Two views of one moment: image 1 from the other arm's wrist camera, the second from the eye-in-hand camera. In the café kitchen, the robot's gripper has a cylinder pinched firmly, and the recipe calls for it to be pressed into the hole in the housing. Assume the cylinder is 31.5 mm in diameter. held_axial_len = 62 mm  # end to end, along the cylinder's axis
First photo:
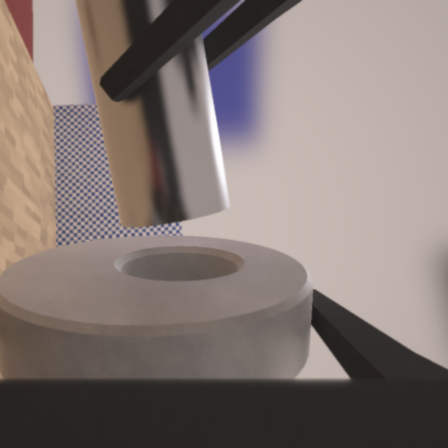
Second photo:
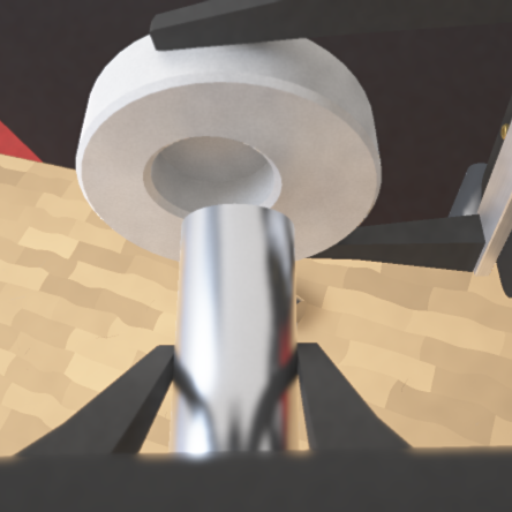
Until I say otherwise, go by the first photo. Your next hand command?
Swing the cylinder's rear end 9.8 degrees to the right and 2.1 degrees nearer to the camera, pivoting on its leading end. Shift the cylinder 8 mm further from the camera. Then guide it straight in.
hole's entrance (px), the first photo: [179, 260]
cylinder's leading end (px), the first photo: [175, 215]
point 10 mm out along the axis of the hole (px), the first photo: [179, 229]
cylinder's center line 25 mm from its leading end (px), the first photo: [159, 127]
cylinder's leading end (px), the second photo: [238, 229]
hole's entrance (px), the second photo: [213, 185]
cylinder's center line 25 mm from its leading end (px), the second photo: [237, 315]
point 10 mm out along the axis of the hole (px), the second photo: [211, 213]
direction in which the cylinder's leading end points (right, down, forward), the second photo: [-0.01, -0.95, 0.33]
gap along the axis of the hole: 16 mm
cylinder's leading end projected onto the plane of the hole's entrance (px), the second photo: [239, 185]
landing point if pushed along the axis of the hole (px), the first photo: [175, 267]
